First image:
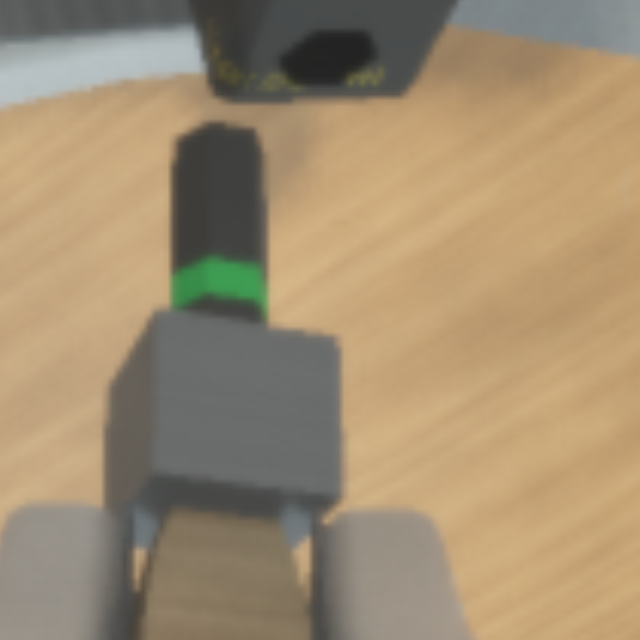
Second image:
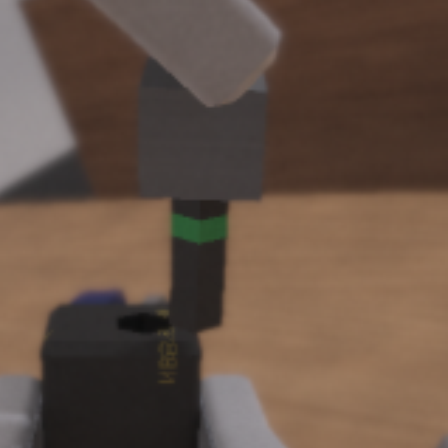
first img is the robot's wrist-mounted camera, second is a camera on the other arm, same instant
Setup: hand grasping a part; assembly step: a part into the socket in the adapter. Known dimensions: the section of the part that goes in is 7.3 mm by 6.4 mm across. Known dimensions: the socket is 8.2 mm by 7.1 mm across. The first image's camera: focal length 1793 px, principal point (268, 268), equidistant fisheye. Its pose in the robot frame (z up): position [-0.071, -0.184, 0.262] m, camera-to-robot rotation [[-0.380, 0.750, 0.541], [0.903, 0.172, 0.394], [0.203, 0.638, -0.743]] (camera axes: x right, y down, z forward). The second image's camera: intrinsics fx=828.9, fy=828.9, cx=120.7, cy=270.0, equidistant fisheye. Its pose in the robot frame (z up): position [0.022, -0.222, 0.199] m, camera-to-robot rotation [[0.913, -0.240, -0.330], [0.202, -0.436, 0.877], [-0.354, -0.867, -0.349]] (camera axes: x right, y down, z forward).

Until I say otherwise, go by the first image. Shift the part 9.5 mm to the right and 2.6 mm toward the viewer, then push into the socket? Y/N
No. Swing the part's rear end 11° to the right and 5° away from the viewer, pivoting on its tip. Roll it 6° anticlockwise, as seen from its rear end. Then make that move, and slide it straight in.
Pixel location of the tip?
(219, 147)
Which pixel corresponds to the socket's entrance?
(328, 58)
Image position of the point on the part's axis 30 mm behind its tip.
(219, 518)
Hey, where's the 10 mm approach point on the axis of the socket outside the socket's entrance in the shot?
(359, 171)
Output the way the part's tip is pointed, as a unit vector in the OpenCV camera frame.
[-0.01, -0.86, 0.52]
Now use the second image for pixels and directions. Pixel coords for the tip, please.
(196, 318)
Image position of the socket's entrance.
(144, 323)
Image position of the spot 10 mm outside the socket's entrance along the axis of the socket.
(145, 249)
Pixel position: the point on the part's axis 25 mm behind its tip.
(202, 119)
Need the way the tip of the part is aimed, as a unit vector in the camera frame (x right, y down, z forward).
[0.01, 0.88, 0.48]
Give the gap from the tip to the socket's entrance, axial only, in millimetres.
3.6 mm
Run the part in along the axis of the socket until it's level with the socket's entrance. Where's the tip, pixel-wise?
(195, 345)
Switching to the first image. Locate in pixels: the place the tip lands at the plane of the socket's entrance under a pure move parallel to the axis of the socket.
(210, 107)
